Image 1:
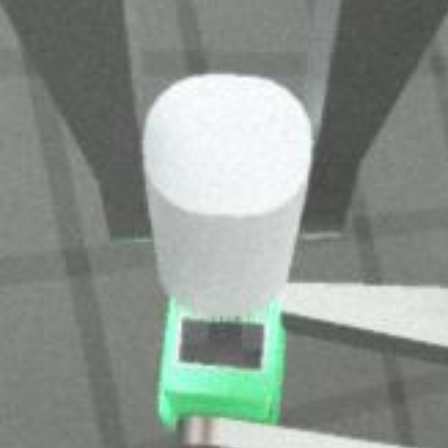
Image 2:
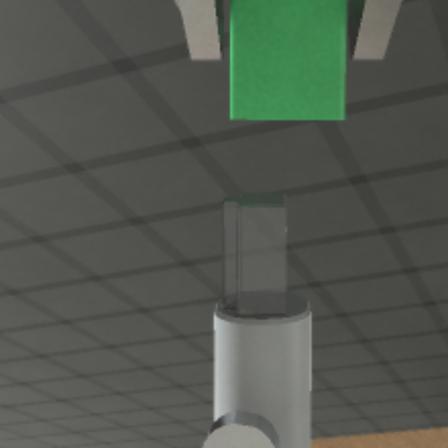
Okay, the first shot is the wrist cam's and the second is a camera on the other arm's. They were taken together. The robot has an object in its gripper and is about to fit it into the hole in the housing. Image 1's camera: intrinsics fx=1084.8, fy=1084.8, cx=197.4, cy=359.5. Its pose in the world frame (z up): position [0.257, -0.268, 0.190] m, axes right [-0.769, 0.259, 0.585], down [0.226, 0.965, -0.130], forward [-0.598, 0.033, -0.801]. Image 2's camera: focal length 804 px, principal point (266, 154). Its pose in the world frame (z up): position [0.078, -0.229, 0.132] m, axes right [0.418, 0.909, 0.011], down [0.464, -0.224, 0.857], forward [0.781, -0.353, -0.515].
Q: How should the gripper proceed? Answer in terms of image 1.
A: Roll the object 2° clockwise, as seen from its rear end. Move the object 3.0 mm toward the camera. Then guide it straight in.
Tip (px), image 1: (222, 297)
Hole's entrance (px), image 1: (221, 343)
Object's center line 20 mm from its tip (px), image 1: (224, 247)
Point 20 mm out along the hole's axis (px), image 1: (221, 301)
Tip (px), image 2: (262, 198)
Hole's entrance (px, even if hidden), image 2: (285, 116)
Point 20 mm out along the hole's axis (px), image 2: (283, 258)
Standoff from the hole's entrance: 11.5 mm
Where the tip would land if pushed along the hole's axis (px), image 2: (263, 115)
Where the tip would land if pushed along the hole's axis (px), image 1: (223, 322)
